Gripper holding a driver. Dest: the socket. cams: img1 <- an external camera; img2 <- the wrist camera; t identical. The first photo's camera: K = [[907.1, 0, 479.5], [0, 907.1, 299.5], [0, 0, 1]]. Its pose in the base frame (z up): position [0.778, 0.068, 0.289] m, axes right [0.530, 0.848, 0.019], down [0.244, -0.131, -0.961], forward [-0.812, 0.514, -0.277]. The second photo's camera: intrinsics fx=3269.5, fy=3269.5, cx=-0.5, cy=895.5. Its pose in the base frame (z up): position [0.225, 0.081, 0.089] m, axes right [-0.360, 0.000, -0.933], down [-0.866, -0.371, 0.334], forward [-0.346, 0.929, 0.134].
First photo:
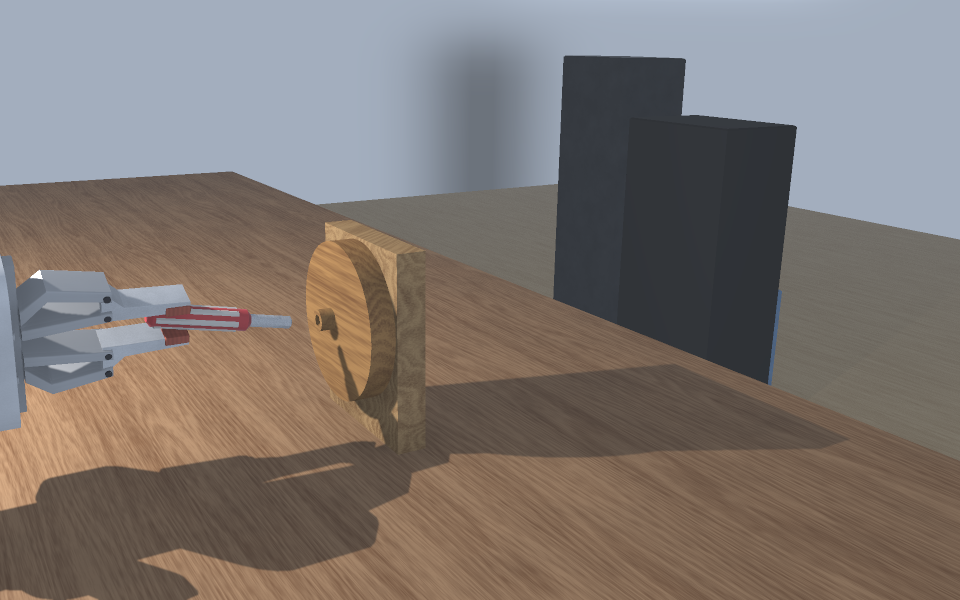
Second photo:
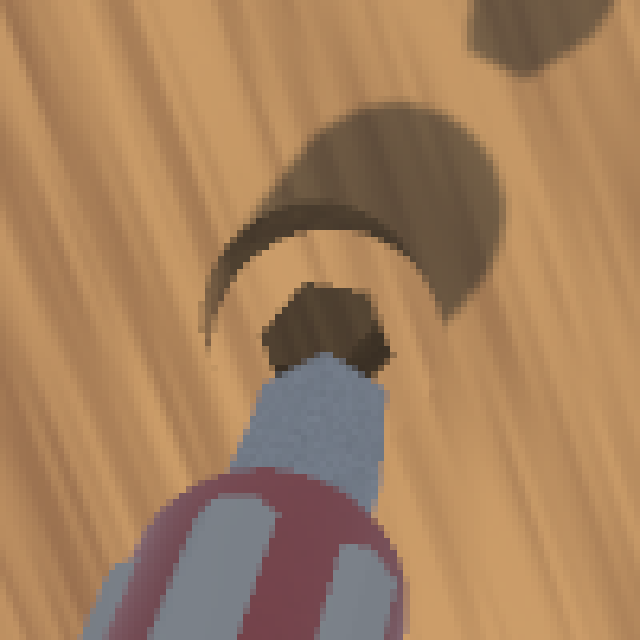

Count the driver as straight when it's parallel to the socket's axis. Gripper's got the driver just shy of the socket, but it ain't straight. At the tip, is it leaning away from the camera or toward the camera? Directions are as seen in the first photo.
Away
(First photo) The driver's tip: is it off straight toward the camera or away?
Away, by 3°.
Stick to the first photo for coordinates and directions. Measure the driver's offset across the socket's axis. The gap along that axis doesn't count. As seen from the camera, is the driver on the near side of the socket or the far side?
near
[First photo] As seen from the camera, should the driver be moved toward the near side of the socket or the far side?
far
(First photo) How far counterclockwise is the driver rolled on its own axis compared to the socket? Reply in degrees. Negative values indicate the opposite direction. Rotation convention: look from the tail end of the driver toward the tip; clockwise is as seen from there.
-21
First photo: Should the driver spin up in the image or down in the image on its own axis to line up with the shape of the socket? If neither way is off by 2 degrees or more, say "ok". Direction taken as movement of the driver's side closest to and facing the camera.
up
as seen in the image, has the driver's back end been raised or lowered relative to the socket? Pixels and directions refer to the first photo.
it's been raised.
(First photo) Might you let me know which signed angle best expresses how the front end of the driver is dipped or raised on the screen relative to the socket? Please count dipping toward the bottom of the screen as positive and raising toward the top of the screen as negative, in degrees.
+11°
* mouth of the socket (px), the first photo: [317, 320]
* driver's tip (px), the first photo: [290, 322]
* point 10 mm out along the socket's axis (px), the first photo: [304, 322]
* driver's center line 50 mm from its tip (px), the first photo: [222, 318]
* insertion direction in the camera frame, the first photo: [0.85, -0.13, 0.51]
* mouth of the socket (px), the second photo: [326, 345]
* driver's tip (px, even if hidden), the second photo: [324, 417]
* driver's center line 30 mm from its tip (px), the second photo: [273, 580]
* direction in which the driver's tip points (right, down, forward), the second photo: [0.18, -0.43, 0.88]
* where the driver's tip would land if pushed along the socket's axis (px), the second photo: [296, 346]
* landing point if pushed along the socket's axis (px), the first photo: [317, 318]
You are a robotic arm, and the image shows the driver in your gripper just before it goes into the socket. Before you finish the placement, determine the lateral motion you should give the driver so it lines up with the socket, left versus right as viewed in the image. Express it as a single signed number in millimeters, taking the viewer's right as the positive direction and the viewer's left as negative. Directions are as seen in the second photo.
+2.2 mm
